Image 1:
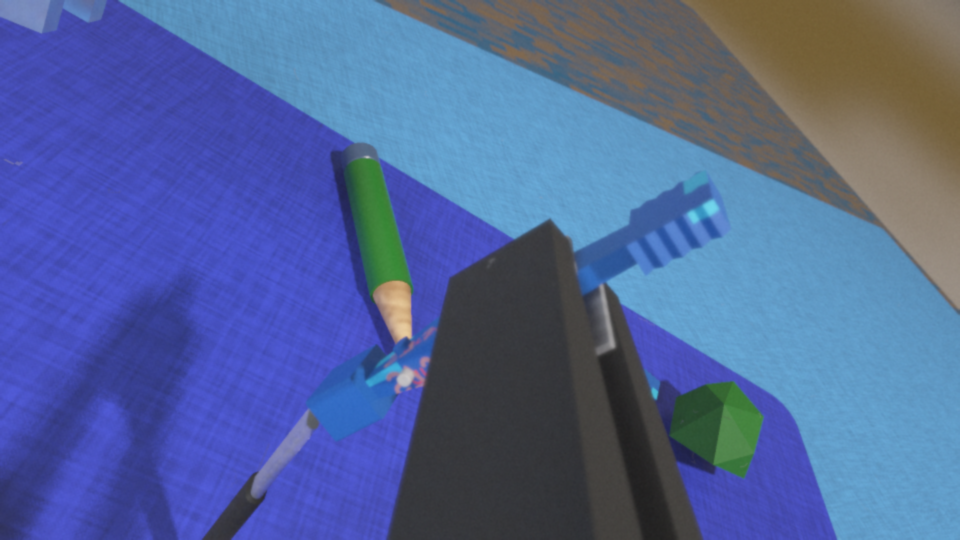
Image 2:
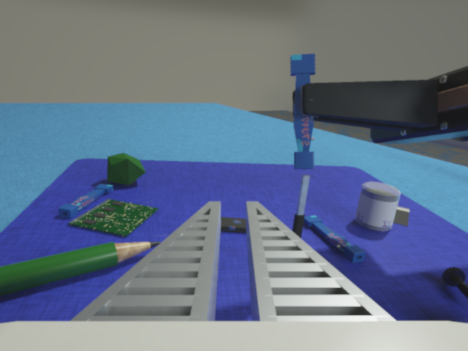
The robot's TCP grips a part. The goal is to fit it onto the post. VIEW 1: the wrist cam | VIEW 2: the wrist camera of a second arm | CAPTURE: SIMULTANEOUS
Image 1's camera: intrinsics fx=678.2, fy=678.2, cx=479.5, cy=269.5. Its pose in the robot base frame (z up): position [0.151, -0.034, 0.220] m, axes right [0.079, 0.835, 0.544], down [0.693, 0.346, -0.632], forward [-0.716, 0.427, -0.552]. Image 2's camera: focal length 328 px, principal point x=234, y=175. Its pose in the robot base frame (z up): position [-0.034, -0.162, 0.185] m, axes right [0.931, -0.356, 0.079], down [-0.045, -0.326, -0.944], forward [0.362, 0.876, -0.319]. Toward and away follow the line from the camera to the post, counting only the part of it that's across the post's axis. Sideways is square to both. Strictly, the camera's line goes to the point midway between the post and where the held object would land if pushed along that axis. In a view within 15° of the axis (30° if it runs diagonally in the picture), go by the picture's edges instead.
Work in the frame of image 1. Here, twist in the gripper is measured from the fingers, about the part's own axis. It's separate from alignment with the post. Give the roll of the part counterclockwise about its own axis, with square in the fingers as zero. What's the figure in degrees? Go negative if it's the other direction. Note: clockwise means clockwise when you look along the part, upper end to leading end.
-22

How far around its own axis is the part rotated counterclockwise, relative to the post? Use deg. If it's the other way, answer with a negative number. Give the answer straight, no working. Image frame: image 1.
-22

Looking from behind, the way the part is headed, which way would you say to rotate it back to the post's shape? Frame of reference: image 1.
Counterclockwise.

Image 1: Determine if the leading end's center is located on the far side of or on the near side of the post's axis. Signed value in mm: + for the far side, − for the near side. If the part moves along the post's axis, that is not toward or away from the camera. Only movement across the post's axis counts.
1.7

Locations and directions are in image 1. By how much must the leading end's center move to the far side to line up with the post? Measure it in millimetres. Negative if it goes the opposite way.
-1.7

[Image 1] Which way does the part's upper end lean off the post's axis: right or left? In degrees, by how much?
Right, 18°

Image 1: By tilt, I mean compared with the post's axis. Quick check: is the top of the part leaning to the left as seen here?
No.
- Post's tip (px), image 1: x=314, y=416
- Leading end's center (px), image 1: x=334, y=404
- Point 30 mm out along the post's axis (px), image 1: x=396, y=313
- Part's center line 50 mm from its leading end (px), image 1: x=581, y=270
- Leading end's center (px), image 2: x=303, y=169
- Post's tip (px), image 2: x=305, y=175
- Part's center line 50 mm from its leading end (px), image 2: x=302, y=88
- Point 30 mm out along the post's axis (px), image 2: x=313, y=127
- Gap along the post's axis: 3.7 mm
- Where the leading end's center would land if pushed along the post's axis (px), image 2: x=303, y=174
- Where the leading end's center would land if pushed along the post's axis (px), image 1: x=325, y=415

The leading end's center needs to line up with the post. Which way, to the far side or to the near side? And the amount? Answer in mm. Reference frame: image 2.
Near side, 1.1 mm

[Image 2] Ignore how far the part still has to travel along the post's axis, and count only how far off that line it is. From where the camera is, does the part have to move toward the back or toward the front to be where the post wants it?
front

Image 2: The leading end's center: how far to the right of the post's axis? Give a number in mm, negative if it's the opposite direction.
-1.9
